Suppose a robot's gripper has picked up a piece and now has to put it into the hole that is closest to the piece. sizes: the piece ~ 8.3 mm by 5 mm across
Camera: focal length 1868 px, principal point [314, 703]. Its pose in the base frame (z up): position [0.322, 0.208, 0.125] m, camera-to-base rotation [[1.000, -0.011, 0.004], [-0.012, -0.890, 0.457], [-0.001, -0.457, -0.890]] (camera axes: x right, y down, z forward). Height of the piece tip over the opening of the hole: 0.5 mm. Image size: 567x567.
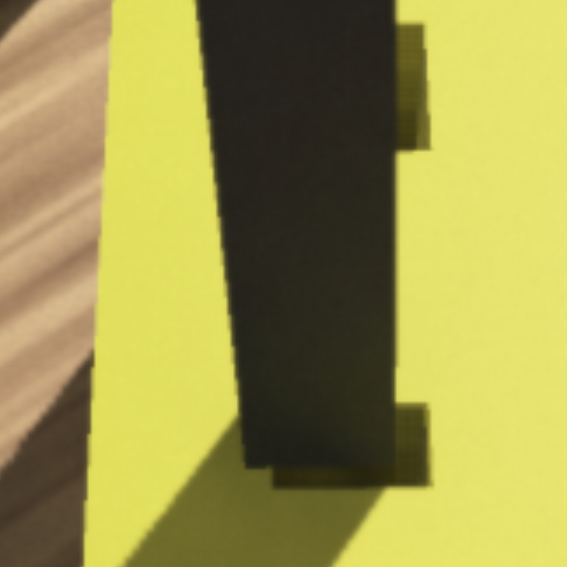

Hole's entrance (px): [349, 445]
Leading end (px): [320, 431]
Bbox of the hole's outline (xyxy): [271, 405, 429, 486]
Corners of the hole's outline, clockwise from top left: [271, 406], [425, 405], [429, 485], [271, 486]
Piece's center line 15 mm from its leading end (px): [310, 231]
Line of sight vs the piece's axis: 40°
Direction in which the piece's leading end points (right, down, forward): [0.04, 0.53, 0.85]
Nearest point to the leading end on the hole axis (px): [349, 440]
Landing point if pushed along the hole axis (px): [320, 436]
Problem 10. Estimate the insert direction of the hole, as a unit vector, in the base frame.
[0.00, 0.00, -1.00]
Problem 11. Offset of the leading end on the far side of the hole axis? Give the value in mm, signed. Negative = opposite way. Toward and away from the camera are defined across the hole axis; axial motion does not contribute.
0.6
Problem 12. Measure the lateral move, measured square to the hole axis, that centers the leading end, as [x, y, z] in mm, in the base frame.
[1.6, -0.6, 0.0]
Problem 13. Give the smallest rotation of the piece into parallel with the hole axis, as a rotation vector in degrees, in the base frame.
[5, 2, 0]
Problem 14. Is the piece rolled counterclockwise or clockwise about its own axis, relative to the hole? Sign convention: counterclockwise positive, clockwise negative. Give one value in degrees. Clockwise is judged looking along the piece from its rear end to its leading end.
-1
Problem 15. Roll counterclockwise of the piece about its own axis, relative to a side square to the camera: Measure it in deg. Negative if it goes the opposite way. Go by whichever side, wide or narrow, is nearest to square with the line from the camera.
-2
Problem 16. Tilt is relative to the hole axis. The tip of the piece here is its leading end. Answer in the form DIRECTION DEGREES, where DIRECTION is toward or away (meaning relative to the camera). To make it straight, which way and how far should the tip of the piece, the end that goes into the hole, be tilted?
away 5
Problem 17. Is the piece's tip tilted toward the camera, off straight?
Yes.
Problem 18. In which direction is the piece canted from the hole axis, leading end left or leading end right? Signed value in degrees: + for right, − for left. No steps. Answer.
2
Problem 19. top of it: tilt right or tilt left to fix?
right
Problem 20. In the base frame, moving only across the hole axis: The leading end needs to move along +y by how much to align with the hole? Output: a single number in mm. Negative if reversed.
-0.6
